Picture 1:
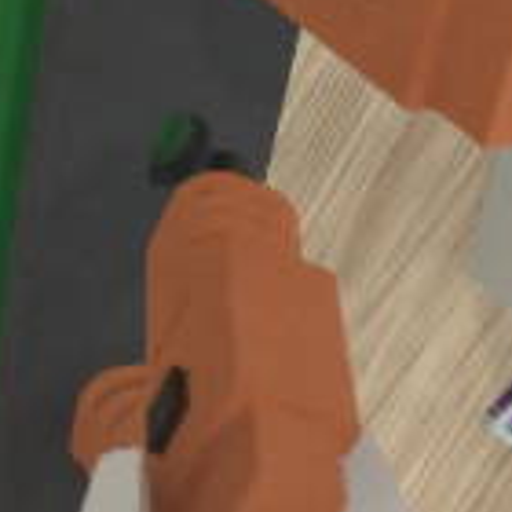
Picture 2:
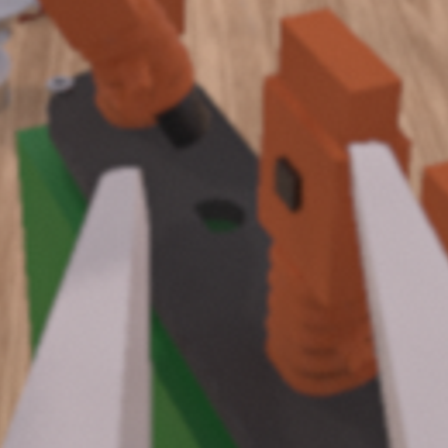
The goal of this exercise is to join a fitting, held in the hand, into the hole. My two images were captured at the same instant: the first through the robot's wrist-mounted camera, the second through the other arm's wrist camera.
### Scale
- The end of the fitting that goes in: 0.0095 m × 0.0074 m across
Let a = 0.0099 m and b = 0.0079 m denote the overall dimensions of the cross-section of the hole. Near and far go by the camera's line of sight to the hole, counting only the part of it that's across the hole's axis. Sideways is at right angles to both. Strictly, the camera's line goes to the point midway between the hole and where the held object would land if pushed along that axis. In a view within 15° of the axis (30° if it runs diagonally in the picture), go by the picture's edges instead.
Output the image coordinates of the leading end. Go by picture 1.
(218, 187)
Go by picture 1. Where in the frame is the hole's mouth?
(174, 149)
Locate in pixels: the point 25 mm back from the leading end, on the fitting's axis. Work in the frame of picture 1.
(226, 308)
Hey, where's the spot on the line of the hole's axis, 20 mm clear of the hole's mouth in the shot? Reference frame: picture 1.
(259, 233)
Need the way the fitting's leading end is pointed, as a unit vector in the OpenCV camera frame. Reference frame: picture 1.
[0.02, -0.58, 0.82]
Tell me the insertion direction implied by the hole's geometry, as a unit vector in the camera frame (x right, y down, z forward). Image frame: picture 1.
[-0.44, -0.57, 0.69]
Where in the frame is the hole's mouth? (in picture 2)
(217, 215)
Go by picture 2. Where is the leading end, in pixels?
(185, 128)
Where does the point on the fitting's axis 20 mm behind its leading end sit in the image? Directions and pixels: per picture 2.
(132, 47)
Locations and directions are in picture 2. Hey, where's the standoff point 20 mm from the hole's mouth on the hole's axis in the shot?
(218, 117)
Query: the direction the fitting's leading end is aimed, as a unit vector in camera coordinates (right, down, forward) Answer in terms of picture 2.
[0.44, 0.64, 0.63]
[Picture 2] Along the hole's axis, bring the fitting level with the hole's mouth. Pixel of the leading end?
(185, 207)
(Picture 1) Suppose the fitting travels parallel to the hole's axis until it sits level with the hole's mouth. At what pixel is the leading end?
(149, 120)
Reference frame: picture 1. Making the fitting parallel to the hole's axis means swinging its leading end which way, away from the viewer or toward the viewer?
toward
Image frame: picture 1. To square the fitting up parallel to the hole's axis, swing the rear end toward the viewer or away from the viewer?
away
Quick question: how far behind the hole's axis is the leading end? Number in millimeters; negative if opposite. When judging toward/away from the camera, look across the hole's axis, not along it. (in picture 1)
-5.8
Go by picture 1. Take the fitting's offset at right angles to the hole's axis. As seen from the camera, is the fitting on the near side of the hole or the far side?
near
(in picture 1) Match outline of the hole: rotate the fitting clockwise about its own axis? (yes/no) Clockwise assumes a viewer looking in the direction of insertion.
no
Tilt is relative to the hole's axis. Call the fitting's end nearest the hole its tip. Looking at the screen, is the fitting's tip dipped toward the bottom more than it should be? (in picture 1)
No
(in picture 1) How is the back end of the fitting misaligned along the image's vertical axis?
Tilted down
